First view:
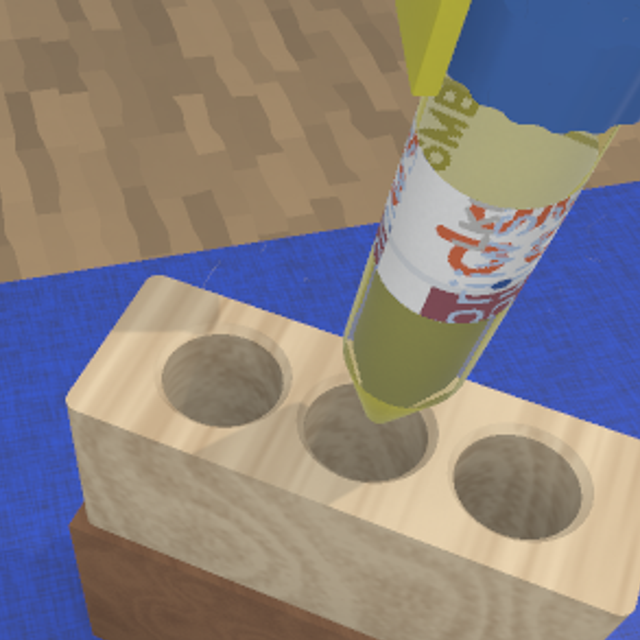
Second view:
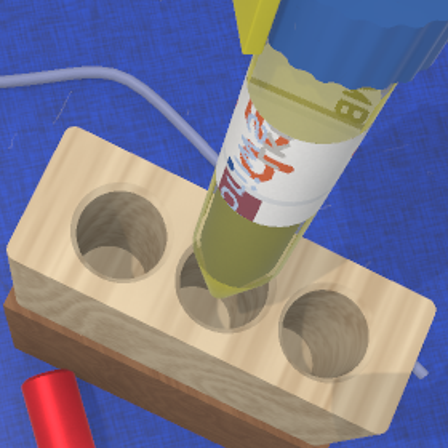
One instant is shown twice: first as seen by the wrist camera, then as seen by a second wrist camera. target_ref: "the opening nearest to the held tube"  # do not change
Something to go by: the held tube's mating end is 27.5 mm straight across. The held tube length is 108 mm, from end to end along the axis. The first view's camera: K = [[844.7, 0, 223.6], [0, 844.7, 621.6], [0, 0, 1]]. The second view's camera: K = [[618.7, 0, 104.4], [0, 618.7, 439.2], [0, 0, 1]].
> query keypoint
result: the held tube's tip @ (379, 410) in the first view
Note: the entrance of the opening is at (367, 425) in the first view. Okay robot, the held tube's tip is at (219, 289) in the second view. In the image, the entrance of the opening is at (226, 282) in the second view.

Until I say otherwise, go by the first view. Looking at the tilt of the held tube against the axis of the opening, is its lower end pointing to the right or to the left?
Left
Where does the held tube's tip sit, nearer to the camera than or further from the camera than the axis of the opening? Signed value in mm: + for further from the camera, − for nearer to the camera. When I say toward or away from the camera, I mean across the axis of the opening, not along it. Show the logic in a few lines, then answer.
The first view: lower end at (379, 410), opening at (367, 425)
The second view: lower end at (219, 289), opening at (226, 282)
Let g be the gap along the axis, d the offset away from the first view's camera, and s the offset to the right in the first view
s ≈ 1.7 mm
In the first view it looks 3.9 mm out along the axis: 0.66 g + 0.75 d = 3.9
In the second view it looks -2.9 mm out along the axis: 0.42 g - 0.85 d - 0.31 s = -2.9
Solving: g = 1.8 mm, d = 3.7 mm
Answer: 3.7
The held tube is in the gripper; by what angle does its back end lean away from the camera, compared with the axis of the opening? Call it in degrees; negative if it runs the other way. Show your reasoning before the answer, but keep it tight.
If it were straight, the held tube would be seen about 43° from end-on
It's seen about 33° from end-on
Its back end leans 43 - 33 = 10° nearer to the camera, so its lower end points further from the camera
Answer: -10
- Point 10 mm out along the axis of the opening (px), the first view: (375, 396)
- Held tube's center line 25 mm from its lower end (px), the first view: (407, 349)
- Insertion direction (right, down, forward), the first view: [-0.04, 0.45, 0.89]
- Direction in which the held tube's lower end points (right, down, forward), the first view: [-0.06, 0.28, 0.96]
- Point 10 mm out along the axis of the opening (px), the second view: (234, 271)
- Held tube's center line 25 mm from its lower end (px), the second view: (240, 244)
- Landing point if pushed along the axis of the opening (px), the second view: (218, 291)
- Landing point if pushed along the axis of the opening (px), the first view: (377, 415)
